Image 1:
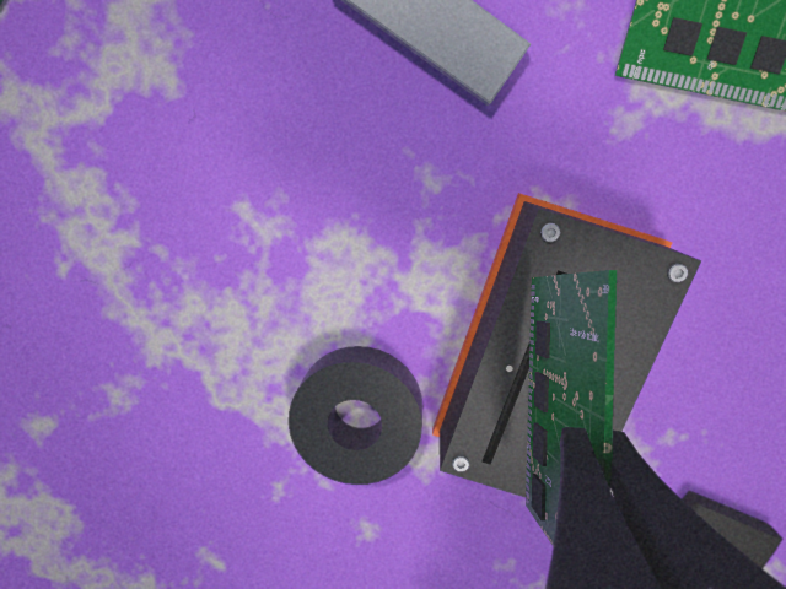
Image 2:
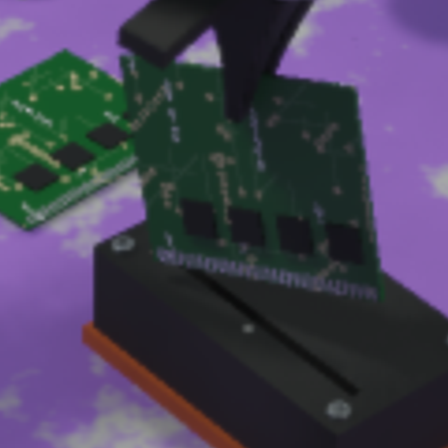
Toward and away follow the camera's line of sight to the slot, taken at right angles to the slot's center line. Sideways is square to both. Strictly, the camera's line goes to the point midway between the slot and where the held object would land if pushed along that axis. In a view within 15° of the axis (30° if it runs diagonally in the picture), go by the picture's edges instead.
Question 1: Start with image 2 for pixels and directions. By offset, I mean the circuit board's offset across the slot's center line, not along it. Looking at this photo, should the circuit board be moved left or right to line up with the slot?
It should be moved left.
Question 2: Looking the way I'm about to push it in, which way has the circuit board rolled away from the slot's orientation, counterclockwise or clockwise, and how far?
Counterclockwise, 16°.
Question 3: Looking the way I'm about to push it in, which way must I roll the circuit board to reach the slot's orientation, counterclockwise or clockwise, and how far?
Clockwise, 16°.
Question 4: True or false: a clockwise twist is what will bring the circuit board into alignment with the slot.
True
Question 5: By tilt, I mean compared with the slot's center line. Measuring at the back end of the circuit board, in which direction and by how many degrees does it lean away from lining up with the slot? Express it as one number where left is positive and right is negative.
+10°
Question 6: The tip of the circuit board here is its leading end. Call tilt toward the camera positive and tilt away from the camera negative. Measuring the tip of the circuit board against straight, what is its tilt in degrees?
+11°
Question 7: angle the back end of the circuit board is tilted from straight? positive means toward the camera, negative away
-11°
